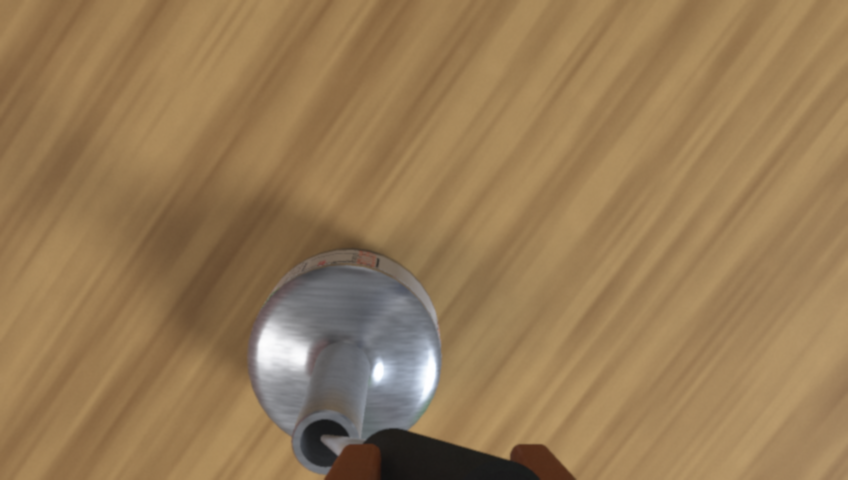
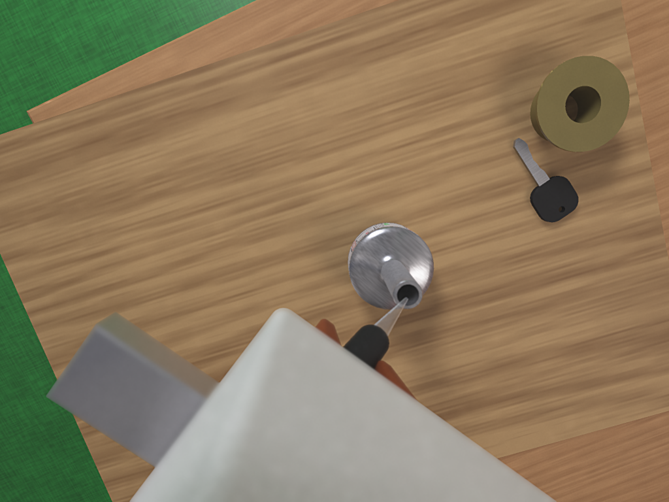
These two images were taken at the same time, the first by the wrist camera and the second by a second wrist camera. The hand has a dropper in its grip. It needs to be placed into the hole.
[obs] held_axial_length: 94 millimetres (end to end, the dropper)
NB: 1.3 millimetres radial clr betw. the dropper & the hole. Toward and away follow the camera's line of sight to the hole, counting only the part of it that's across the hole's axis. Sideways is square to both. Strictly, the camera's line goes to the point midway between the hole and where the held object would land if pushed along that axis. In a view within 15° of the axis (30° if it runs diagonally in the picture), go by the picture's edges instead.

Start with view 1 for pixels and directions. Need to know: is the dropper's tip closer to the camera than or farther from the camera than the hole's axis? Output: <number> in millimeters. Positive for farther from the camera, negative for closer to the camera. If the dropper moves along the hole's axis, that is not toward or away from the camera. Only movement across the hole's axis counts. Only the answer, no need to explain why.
-2
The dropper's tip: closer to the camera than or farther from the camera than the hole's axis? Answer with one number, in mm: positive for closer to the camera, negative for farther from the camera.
2
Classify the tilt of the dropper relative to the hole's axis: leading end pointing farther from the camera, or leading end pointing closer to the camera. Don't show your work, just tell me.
farther
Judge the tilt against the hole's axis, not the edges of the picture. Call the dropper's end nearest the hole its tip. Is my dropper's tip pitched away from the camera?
Yes.
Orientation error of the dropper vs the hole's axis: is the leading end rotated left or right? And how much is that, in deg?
13° left
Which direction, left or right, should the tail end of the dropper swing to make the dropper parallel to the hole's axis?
left
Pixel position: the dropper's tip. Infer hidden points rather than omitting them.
[324, 438]
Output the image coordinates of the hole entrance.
[325, 443]
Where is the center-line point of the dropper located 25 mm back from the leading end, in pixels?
[354, 451]
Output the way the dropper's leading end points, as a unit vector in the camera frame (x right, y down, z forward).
[-0.29, 0.10, 0.95]
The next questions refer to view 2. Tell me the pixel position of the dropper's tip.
[406, 299]
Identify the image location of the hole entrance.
[408, 295]
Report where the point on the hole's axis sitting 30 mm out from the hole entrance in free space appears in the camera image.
[421, 316]
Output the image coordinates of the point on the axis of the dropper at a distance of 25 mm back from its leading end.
[391, 317]
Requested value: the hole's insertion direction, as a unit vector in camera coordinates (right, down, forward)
[0.00, -0.17, 0.99]
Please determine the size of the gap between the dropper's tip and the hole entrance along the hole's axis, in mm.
2
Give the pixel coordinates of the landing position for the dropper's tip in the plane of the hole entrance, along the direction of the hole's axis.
[405, 297]
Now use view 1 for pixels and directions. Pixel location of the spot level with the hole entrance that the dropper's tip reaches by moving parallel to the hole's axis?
[325, 435]
